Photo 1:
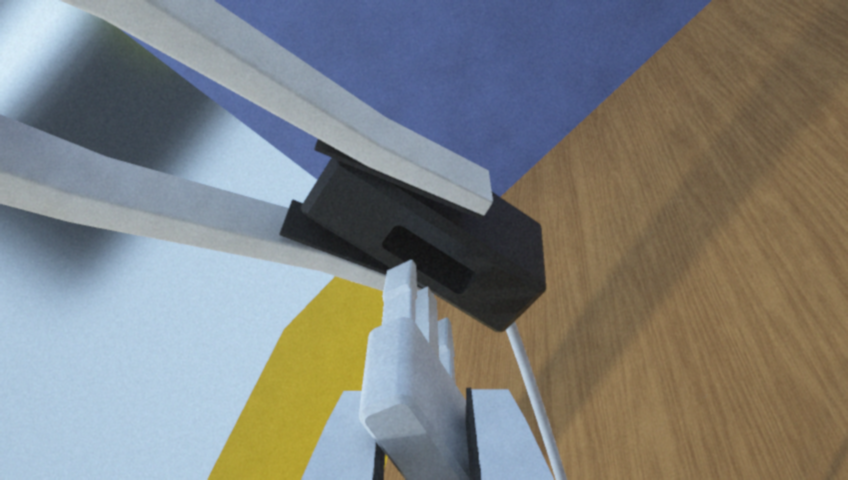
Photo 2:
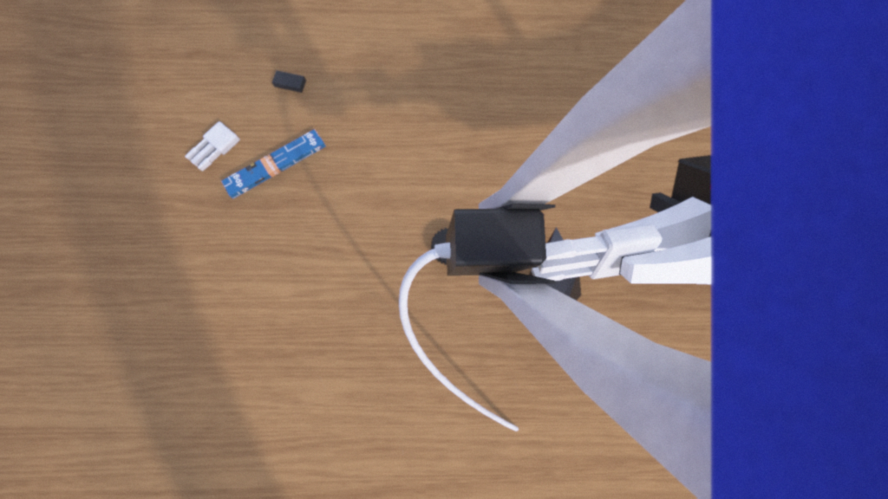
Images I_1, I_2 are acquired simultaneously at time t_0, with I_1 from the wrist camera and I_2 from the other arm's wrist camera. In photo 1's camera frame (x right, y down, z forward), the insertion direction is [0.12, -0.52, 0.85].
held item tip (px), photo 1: (419, 298)
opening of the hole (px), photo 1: (429, 260)
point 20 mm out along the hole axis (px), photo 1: (418, 314)
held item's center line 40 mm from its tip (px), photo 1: (419, 426)
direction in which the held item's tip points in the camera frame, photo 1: [0.00, -0.46, 0.89]
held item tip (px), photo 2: (538, 264)
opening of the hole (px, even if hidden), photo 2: (523, 249)
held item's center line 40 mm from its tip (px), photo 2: (629, 251)
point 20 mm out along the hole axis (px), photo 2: (572, 248)
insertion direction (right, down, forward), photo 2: [-1.00, 0.02, -0.03]
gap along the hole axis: 6 mm
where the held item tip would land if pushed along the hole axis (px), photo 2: (523, 264)
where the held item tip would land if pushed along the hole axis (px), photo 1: (423, 282)

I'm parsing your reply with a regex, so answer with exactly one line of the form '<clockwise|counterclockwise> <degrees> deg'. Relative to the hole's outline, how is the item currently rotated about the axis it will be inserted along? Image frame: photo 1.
clockwise 28 deg

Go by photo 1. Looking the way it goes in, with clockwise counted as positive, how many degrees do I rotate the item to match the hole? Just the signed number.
-28

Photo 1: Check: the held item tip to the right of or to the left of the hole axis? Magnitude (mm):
0 mm

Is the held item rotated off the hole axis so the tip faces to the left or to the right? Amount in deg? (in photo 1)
left, 7°

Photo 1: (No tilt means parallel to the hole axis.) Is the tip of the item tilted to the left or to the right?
The tip is tilted to the left.

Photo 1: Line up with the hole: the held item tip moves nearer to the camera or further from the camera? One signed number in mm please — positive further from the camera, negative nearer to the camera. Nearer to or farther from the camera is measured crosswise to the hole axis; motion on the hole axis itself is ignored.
-6

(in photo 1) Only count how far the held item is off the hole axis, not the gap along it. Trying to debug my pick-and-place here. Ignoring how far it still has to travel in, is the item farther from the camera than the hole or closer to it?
Farther

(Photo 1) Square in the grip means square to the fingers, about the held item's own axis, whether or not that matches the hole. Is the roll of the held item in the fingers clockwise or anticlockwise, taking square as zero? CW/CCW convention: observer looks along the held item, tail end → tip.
anticlockwise

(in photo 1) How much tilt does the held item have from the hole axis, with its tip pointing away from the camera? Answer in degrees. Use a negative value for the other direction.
5

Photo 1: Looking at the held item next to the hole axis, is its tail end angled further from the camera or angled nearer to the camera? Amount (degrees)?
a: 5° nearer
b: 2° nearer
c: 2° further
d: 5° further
a
